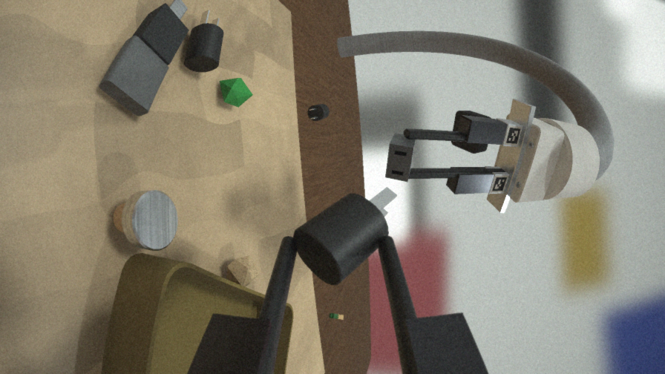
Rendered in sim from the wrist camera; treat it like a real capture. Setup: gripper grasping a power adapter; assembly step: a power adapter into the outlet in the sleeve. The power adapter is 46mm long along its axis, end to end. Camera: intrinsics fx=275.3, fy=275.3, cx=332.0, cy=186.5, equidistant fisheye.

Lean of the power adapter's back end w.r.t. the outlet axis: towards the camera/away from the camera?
away

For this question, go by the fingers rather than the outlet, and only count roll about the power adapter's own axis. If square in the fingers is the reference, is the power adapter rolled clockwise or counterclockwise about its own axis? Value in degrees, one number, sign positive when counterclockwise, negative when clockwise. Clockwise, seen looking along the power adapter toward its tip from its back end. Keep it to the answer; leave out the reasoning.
-15

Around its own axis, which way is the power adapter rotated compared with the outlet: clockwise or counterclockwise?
clockwise

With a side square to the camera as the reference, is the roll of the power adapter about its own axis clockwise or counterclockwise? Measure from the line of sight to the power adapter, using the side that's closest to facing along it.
counterclockwise

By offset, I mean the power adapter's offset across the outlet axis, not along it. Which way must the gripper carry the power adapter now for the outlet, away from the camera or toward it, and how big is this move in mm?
Toward the camera, 1.9 mm.

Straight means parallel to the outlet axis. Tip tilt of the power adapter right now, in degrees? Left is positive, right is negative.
-23°

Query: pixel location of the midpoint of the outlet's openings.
(398, 163)

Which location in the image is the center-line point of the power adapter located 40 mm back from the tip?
(326, 249)

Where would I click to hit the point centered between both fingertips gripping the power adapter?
(337, 244)

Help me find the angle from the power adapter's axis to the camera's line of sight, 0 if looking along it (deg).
47 deg

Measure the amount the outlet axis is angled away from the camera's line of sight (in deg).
22 deg

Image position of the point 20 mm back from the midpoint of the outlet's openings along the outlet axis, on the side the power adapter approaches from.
(394, 176)

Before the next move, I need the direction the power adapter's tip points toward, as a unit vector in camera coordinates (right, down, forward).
[0.69, -0.44, 0.57]

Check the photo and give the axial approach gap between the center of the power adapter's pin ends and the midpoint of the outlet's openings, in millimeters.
42.7 mm

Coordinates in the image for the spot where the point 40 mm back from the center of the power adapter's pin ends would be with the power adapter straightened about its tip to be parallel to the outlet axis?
(368, 255)
